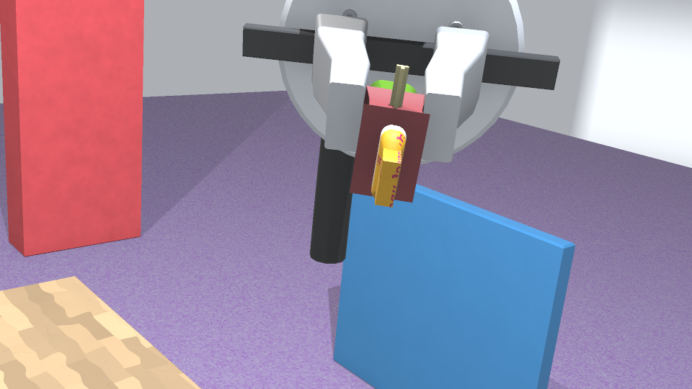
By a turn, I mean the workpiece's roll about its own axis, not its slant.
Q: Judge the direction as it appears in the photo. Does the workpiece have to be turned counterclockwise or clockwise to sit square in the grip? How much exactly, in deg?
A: 3° counterclockwise

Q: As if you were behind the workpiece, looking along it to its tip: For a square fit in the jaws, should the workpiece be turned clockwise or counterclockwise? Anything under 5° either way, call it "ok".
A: ok

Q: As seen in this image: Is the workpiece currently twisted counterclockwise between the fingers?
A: No

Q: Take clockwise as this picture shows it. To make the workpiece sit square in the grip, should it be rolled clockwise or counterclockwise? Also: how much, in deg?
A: 3° counterclockwise
